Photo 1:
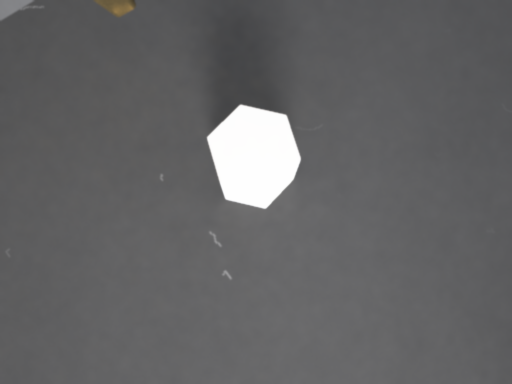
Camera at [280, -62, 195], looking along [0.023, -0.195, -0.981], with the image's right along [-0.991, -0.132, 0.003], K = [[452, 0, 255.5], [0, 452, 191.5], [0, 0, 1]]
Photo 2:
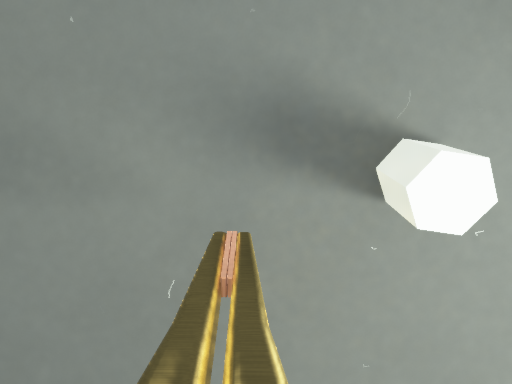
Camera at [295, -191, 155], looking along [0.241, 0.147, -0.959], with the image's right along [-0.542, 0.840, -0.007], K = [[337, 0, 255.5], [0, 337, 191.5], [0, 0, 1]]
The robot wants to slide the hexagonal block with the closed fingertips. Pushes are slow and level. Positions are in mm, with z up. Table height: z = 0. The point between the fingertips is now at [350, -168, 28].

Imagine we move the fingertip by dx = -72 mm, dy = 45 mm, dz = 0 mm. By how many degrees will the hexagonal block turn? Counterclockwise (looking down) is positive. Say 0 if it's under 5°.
-43

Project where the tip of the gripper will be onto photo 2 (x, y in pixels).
[434, 151]
